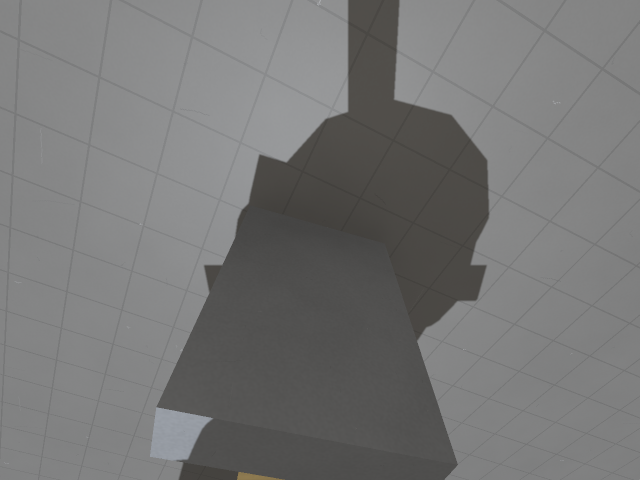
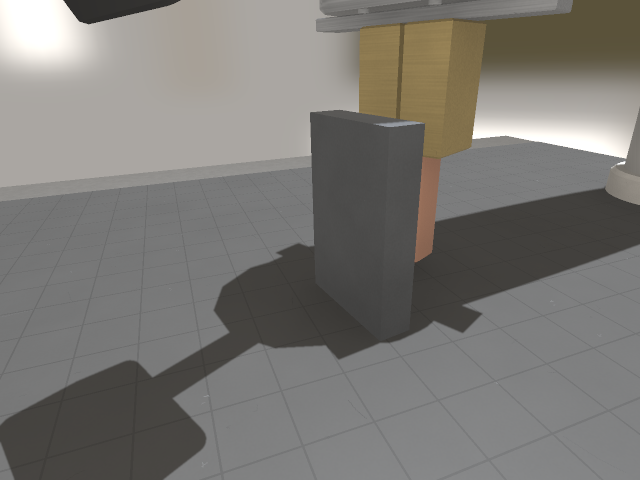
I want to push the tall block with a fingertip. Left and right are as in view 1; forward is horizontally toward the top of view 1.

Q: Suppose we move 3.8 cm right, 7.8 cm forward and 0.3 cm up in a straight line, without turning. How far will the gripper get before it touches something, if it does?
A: About 1.8 cm
